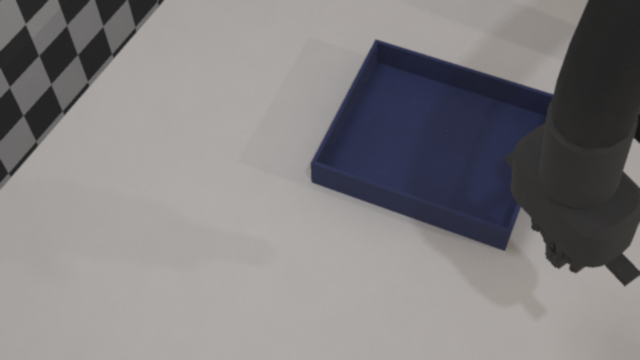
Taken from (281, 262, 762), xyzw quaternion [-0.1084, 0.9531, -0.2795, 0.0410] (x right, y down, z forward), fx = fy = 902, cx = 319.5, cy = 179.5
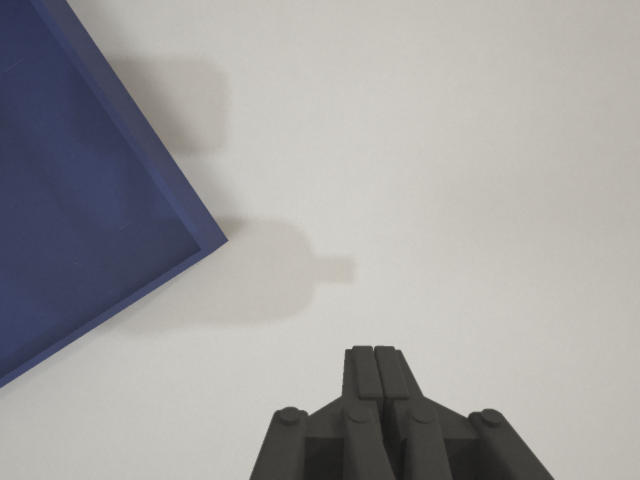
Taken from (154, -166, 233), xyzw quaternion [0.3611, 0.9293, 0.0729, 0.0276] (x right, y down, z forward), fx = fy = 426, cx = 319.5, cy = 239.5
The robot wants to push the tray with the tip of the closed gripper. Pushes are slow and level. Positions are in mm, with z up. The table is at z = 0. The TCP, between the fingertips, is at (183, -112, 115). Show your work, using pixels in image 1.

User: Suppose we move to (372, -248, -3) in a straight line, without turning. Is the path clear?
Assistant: Path of the gripper's tip: (560, 255) to (360, 159)
Height above the table: 115 mm to -3 mm
After 175 mm, a finger hits the tray at (411, 196).
Answer: No.
